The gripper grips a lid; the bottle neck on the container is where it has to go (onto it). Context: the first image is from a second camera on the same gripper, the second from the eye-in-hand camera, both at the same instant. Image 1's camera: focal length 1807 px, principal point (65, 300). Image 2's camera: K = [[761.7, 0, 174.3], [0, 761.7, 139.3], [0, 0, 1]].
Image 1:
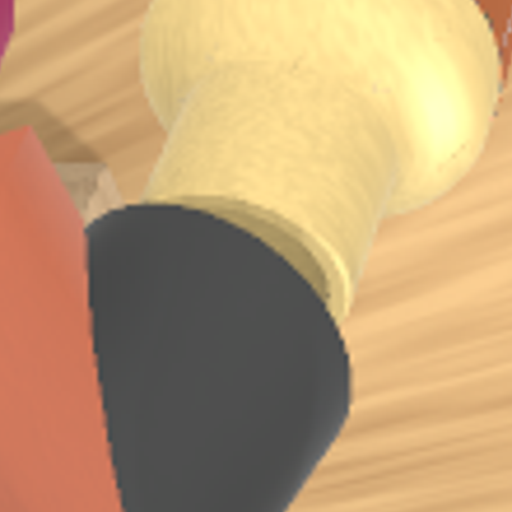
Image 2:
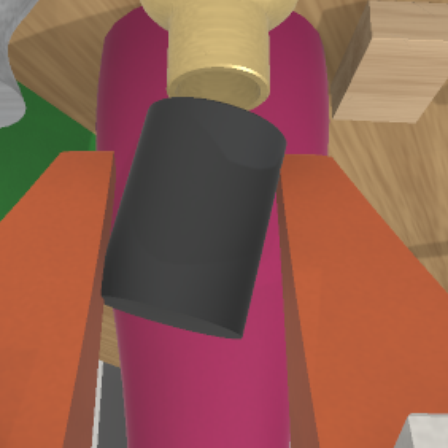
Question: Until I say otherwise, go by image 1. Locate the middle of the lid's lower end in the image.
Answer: (204, 338)

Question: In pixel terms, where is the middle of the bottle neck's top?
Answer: (235, 274)

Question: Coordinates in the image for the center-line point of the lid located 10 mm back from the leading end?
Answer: (116, 446)

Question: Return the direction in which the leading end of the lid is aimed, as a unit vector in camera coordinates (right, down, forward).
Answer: [0.52, -0.56, 0.64]

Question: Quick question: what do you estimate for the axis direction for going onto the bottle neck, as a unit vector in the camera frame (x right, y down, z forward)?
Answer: [0.35, -0.74, 0.57]

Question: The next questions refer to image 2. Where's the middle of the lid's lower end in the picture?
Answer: (216, 127)

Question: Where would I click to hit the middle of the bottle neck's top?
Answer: (218, 92)

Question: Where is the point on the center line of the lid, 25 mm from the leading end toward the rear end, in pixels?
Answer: (166, 317)

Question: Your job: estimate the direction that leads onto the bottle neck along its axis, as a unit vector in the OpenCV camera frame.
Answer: [0.03, -0.90, 0.43]

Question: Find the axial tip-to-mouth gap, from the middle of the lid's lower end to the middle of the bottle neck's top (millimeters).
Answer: 5.0 mm

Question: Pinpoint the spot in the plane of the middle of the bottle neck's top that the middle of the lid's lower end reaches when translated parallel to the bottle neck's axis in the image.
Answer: (217, 93)

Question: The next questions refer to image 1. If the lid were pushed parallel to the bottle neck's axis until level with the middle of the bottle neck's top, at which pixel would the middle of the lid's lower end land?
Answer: (230, 273)

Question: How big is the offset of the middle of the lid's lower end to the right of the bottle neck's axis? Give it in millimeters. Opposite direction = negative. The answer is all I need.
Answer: -0.3

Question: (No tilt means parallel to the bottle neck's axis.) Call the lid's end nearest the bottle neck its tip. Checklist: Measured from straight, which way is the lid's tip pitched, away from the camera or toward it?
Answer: The tip is pitched 8° away from the camera.

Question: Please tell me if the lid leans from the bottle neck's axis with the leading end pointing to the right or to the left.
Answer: right

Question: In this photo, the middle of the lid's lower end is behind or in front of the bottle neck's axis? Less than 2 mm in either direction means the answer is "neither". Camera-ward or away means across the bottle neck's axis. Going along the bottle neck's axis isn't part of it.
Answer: neither

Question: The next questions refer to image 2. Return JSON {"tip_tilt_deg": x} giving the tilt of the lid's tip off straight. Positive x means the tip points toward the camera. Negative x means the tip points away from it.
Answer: {"tip_tilt_deg": 6}
